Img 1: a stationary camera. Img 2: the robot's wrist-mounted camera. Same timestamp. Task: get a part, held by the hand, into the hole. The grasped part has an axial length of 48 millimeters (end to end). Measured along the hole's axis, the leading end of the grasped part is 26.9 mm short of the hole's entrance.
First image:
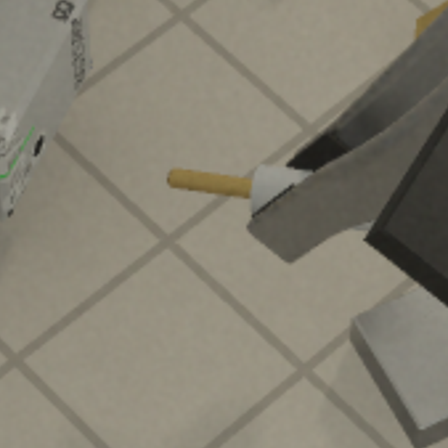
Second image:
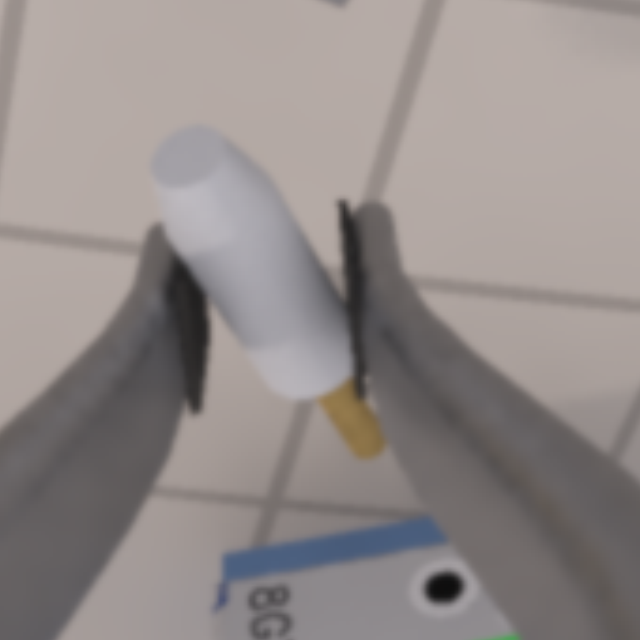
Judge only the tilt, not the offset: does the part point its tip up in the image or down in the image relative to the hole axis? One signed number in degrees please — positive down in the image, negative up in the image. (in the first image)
11
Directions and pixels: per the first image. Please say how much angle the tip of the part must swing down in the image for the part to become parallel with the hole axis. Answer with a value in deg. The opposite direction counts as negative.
-11
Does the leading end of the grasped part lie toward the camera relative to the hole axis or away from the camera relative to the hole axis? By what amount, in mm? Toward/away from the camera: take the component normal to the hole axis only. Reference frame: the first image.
Away, 1.3 mm
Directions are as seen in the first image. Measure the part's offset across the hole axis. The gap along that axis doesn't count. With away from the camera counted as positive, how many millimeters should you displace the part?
-1.3 mm
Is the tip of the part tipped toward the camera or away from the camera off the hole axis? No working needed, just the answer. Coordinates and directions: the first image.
Away
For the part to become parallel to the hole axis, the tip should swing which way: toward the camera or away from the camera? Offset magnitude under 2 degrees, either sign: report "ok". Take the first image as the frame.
Toward
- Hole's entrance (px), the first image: (38, 146)
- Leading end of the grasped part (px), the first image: (169, 177)
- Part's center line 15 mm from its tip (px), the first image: (242, 187)
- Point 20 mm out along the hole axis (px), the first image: (131, 179)
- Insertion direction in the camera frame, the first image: [-0.93, -0.32, 0.17]
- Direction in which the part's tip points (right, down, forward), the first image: [-0.97, -0.13, 0.21]
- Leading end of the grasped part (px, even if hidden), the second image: (370, 445)
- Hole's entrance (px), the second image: (444, 587)
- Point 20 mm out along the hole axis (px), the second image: (413, 478)
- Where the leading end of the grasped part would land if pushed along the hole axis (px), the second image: (416, 595)
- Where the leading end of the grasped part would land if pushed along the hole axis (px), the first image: (45, 133)
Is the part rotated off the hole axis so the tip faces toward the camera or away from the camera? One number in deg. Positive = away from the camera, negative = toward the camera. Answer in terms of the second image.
7
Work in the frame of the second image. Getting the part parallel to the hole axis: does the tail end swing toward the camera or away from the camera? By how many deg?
Away, 7 degrees
